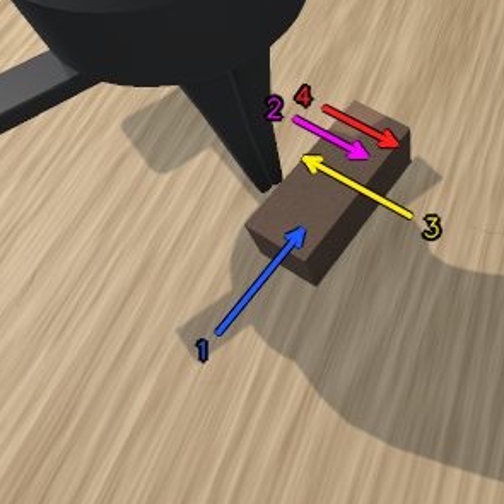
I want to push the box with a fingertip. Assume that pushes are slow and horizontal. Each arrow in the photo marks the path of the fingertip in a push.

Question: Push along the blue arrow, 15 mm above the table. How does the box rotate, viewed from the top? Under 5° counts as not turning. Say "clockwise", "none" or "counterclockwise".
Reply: none
